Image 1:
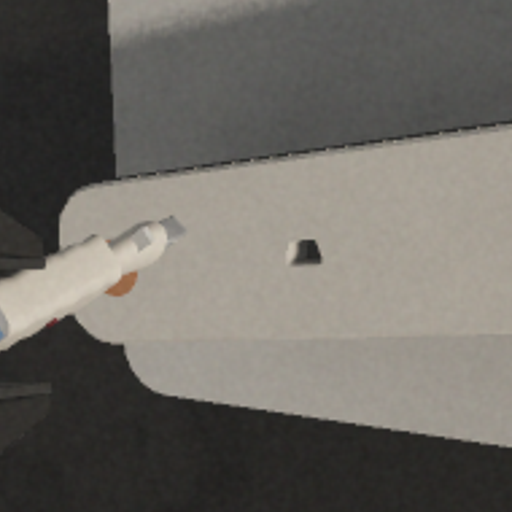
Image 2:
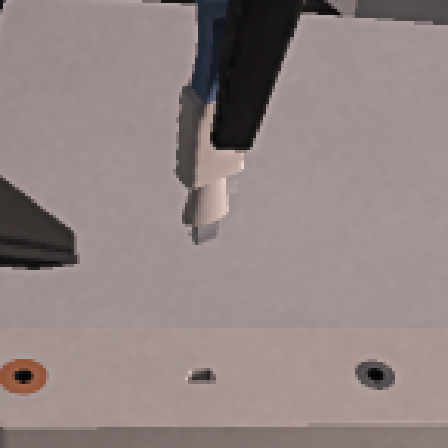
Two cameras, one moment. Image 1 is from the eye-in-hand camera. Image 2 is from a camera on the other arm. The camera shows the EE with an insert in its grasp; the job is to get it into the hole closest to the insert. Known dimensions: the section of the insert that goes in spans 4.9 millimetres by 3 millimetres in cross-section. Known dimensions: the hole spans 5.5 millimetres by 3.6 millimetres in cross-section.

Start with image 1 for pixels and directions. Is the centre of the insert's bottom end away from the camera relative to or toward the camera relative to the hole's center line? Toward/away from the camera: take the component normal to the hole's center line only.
away
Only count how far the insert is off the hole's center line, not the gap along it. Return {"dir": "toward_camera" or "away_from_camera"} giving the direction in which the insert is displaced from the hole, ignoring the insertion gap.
{"dir": "away_from_camera"}
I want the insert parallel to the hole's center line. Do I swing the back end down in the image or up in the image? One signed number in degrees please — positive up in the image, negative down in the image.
9
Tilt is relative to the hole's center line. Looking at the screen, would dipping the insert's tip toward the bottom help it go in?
Yes
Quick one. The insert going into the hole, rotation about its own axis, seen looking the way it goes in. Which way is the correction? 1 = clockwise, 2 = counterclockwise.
1
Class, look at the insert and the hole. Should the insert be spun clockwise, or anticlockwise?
clockwise
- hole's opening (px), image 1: (303, 252)
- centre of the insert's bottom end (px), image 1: (170, 231)
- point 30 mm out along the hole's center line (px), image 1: (186, 286)
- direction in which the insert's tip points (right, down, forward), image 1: [0.64, -0.33, 0.70]
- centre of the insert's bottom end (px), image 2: (202, 236)
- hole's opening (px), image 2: (201, 375)
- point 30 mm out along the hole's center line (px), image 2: (219, 255)
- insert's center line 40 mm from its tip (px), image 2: (220, 58)
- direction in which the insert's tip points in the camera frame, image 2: [0.00, 0.57, 0.82]
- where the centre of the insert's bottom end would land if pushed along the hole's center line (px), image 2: (187, 350)
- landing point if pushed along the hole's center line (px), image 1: (284, 206)
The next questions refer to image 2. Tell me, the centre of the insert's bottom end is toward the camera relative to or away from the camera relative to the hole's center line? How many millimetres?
away, 6.3 mm
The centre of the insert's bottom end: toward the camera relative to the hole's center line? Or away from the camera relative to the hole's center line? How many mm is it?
away, 6.3 mm
